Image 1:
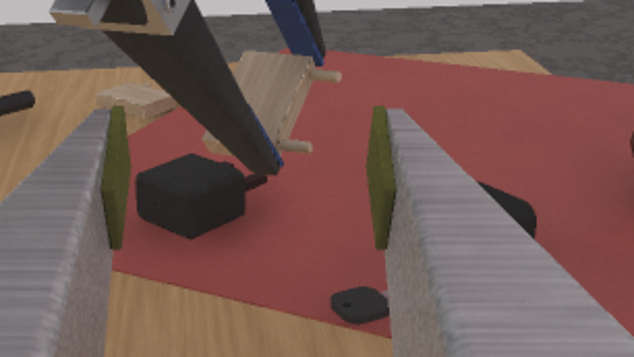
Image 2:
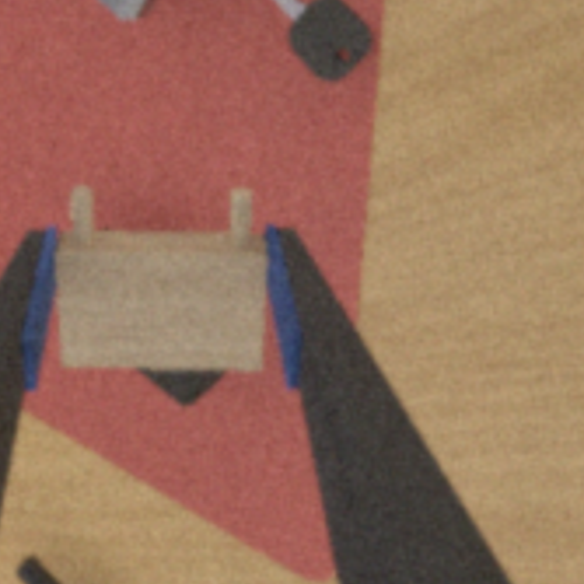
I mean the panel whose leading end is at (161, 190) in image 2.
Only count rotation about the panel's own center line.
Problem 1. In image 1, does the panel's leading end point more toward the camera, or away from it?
Toward

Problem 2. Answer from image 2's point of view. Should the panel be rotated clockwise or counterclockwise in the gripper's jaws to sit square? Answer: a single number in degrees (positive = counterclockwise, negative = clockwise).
2

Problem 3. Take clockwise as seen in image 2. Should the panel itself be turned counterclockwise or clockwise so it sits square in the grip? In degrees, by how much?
2 degrees counterclockwise

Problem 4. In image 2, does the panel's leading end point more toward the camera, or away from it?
Toward
